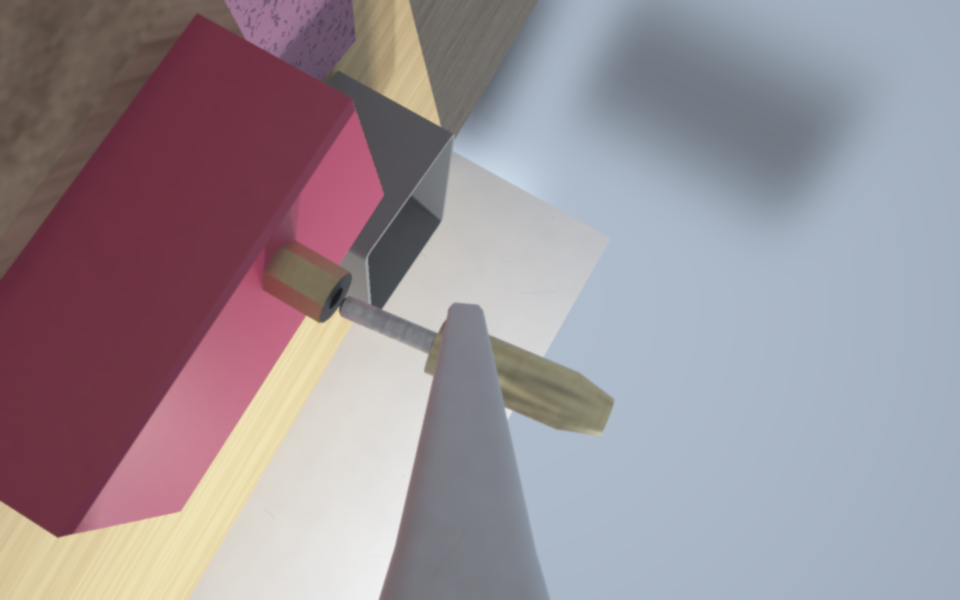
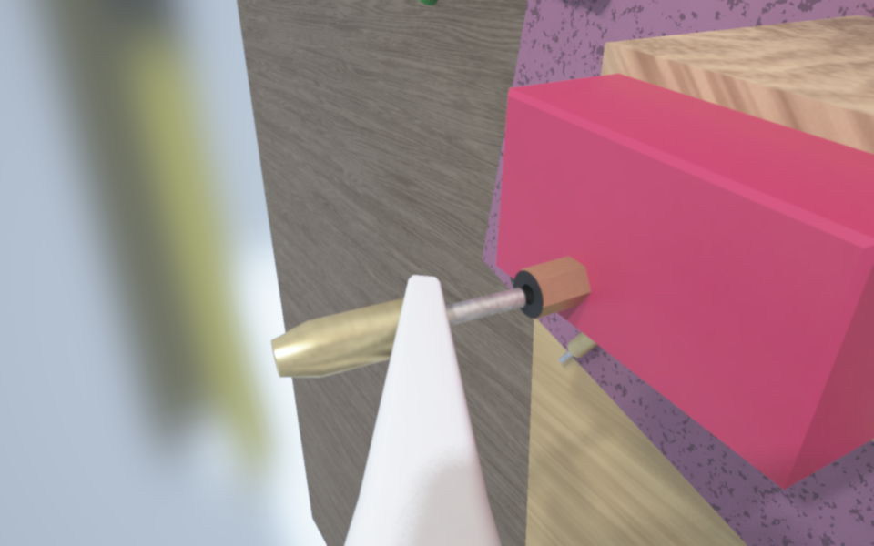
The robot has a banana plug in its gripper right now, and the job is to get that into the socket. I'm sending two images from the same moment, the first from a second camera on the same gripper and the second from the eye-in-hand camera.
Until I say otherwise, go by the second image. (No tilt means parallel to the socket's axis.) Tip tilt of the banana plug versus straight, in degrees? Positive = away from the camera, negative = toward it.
-7°

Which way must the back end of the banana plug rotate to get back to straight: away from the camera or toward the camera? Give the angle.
Toward the camera, 7°

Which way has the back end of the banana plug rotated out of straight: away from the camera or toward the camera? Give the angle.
Away from the camera, 7°

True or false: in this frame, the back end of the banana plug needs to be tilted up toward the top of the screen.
False

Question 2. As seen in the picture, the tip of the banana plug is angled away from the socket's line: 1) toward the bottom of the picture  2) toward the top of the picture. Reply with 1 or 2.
1
